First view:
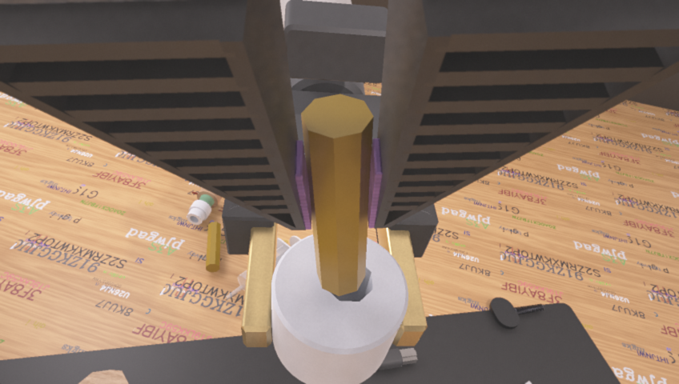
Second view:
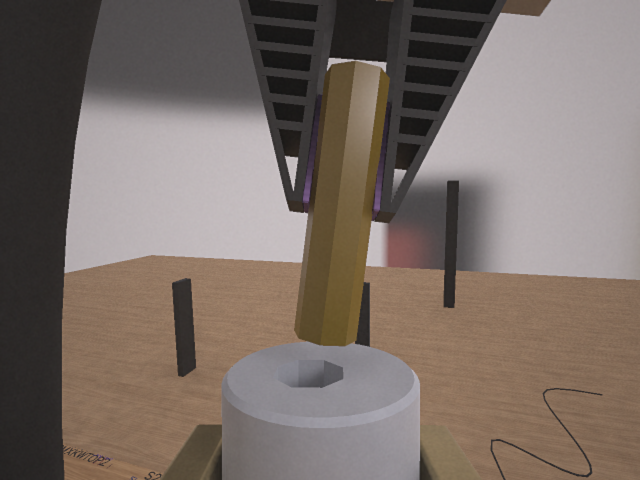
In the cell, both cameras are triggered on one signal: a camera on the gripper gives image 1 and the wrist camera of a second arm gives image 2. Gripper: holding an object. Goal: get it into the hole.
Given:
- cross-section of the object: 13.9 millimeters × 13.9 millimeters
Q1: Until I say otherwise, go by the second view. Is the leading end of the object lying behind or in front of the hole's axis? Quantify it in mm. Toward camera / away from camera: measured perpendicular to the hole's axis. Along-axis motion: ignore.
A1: Behind, 2.8 mm
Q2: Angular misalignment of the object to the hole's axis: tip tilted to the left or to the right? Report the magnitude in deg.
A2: Left, 7 degrees
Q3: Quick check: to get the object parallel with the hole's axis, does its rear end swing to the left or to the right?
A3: Left
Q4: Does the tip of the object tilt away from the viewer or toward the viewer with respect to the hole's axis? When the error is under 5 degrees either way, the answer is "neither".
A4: neither
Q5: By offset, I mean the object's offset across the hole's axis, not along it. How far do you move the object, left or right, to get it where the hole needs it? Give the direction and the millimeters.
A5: 3.6 mm left
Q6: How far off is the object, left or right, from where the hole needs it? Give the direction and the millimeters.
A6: 3.6 mm right
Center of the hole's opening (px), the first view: [348, 279]
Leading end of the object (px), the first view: [341, 274]
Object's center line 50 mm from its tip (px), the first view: [338, 153]
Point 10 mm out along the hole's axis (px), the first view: [352, 262]
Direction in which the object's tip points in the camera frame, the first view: [0.02, 0.68, 0.73]
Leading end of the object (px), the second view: [324, 335]
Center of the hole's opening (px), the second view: [309, 372]
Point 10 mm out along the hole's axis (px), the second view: [309, 329]
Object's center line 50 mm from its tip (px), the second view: [351, 123]
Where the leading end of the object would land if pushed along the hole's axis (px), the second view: [324, 367]
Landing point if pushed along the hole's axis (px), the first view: [338, 287]
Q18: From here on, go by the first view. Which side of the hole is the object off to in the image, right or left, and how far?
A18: Left, 2.8 mm
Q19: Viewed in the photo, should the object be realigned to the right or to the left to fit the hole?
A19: Right
